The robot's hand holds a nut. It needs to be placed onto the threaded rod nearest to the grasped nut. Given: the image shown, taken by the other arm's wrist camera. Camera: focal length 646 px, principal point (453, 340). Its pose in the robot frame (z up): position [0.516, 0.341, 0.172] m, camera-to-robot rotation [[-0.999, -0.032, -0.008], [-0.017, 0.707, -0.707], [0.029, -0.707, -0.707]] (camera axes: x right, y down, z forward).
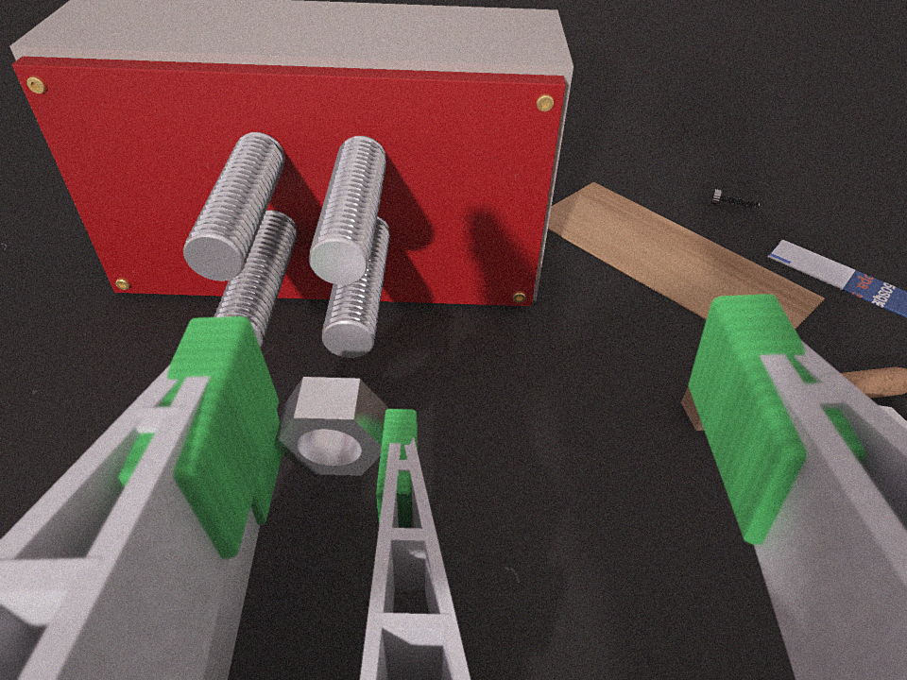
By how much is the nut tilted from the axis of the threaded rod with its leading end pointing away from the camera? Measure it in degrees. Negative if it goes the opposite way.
-1
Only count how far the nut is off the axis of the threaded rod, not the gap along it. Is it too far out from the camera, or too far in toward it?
Too far out from the camera, 4.2 mm.
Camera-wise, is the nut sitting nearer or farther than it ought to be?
farther
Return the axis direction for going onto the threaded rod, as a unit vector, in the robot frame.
[0.00, -1.00, 0.00]
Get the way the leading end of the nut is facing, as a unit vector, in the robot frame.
[0.00, -1.00, 0.02]
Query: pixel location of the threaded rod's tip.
(347, 341)
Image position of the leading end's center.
(336, 407)
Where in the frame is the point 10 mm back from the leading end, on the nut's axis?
(331, 436)
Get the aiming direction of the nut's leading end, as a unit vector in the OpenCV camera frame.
[0.02, -0.72, 0.69]
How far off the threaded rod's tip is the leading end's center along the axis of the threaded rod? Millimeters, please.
21.6 mm
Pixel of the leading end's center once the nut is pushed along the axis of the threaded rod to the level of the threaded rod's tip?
(347, 350)
